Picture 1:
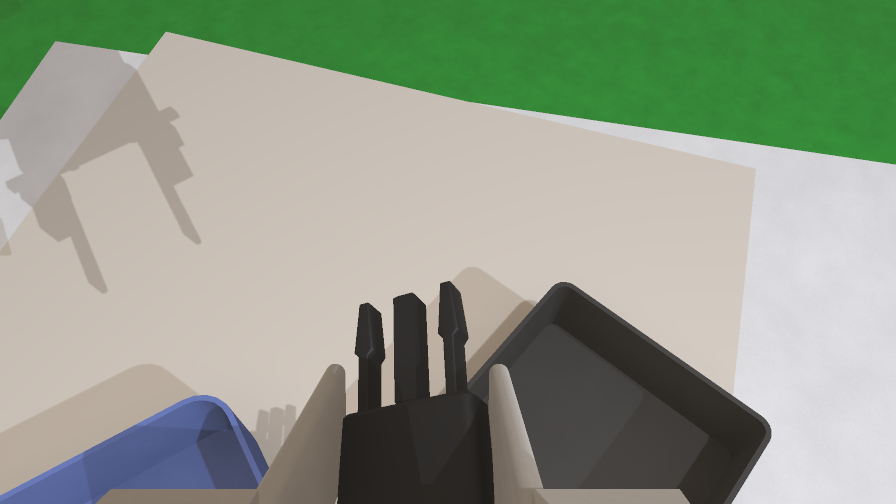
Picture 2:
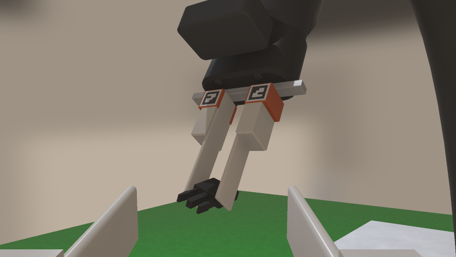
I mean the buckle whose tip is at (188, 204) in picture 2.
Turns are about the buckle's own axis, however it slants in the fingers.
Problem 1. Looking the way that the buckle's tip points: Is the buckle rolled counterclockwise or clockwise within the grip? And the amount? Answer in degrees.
24° counterclockwise

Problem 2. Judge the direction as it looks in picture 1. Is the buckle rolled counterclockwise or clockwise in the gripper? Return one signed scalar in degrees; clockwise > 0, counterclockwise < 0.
-24

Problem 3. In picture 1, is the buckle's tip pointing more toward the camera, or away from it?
away
